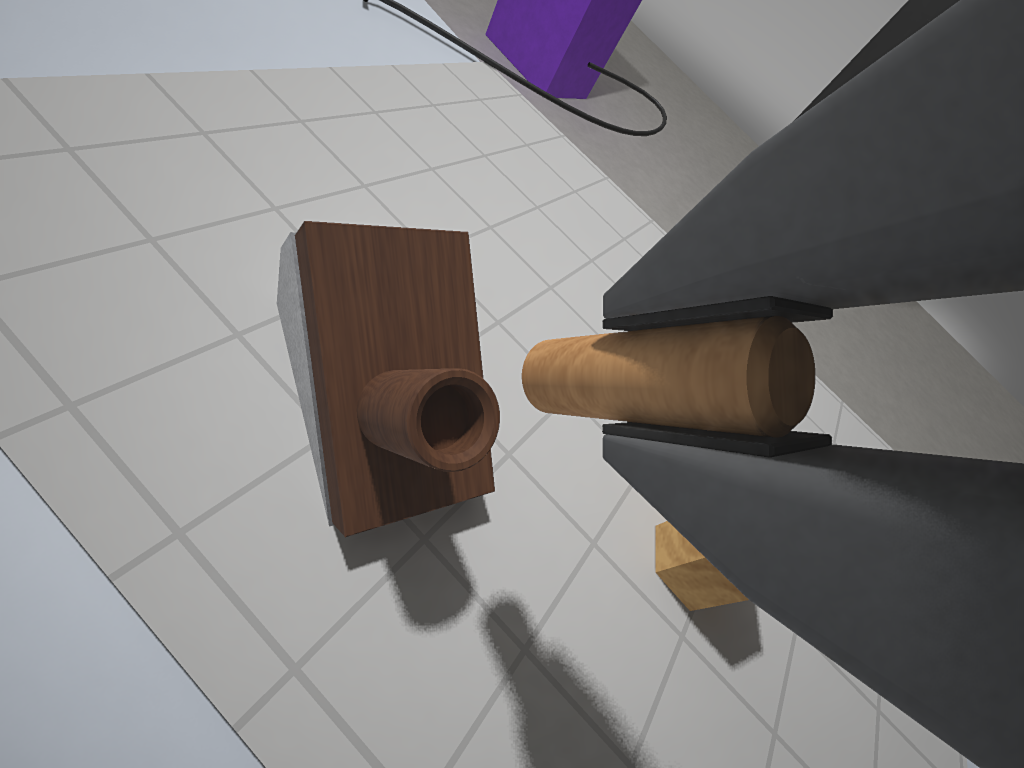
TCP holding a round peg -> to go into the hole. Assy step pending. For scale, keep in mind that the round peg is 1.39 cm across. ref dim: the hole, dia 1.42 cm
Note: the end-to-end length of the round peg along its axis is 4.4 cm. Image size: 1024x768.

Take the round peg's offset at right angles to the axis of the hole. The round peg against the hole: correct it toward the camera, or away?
toward the camera
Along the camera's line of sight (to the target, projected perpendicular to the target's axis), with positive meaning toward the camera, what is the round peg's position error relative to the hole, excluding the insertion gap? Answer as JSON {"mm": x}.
{"mm": -12}
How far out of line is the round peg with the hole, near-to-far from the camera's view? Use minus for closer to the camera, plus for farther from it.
+12 mm
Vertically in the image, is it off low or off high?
High
